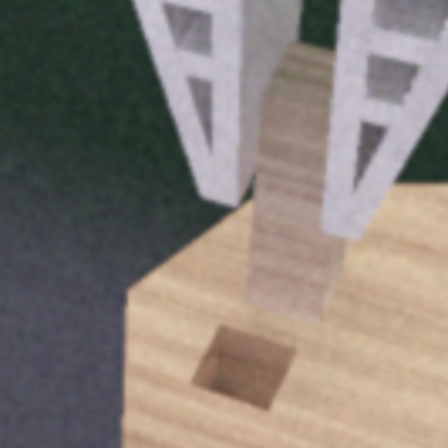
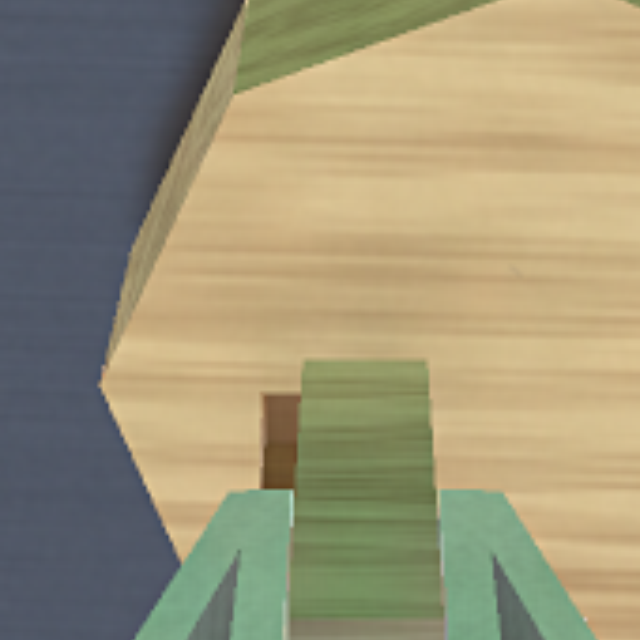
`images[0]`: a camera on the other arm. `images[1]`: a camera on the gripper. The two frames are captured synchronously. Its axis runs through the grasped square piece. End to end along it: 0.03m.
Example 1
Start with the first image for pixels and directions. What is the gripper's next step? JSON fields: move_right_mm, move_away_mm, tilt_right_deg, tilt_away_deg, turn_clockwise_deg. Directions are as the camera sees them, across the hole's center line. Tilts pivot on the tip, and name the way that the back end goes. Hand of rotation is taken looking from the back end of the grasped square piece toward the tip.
{"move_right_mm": -4.8, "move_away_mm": -6.2, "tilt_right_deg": -1, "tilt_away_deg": -2, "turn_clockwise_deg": 2}
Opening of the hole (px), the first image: [243, 366]
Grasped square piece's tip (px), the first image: [294, 287]
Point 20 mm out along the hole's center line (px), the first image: [252, 246]
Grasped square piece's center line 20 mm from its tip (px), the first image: [310, 153]
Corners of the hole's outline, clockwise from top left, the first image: [220, 323], [298, 349], [268, 411], [188, 384]
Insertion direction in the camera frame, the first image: [0.04, 0.65, 0.76]
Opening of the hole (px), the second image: [324, 451]
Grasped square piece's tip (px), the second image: [365, 417]
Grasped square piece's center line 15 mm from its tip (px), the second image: [365, 537]
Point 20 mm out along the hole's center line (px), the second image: [318, 623]
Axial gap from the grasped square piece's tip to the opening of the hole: 7 mm
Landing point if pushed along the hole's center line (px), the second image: [365, 364]
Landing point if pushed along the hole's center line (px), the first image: [289, 328]
